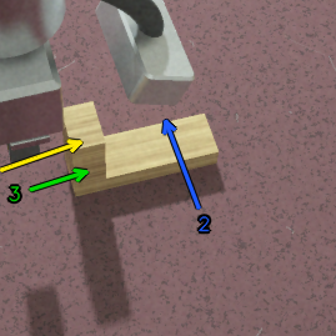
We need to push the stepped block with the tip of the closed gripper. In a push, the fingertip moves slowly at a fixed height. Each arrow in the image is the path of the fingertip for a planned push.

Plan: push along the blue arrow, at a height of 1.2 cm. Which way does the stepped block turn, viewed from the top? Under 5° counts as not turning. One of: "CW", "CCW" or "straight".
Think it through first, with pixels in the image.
The push goes from (198, 207) to (165, 121).
In the image, it goes mostly up.
The center of mass is at (119, 150). Projected to the push's height, it's at (119, 156).
The push's line passes right of the center of mass.
Pushing up, right of the center of mass, turns it counterclockwise.
Answer: CCW
